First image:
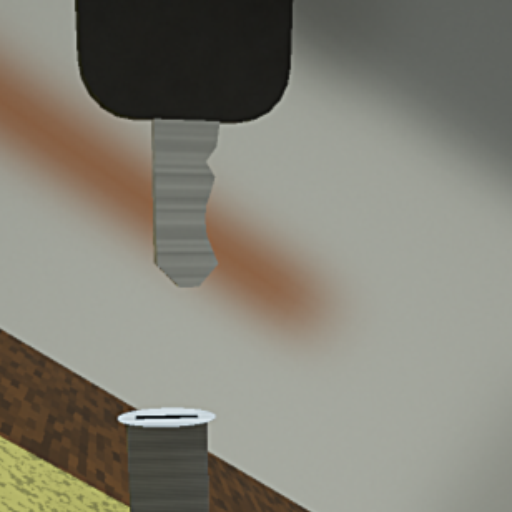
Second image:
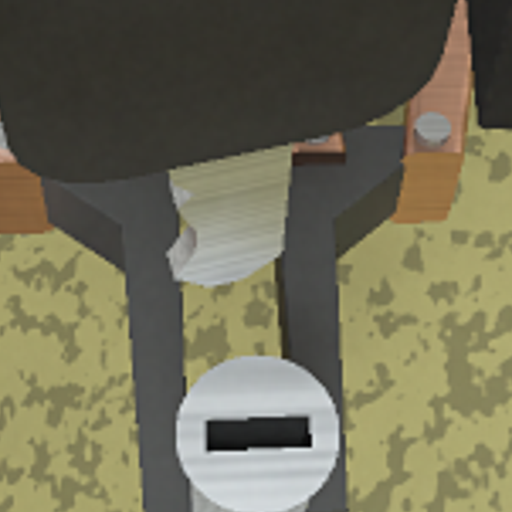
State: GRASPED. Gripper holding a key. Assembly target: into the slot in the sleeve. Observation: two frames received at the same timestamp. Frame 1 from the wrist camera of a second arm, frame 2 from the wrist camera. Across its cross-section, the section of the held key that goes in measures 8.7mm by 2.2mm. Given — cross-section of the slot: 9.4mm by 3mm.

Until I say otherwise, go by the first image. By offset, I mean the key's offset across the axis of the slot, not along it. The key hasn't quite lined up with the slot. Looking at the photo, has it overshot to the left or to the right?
It has overshot to the right.
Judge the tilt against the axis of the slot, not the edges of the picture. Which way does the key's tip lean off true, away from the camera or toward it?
Away
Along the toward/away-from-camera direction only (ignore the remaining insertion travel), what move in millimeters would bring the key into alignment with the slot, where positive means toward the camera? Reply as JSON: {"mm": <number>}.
{"mm": -8}
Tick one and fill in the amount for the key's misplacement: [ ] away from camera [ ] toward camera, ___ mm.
Toward camera, 8 mm
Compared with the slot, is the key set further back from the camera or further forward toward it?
Further forward
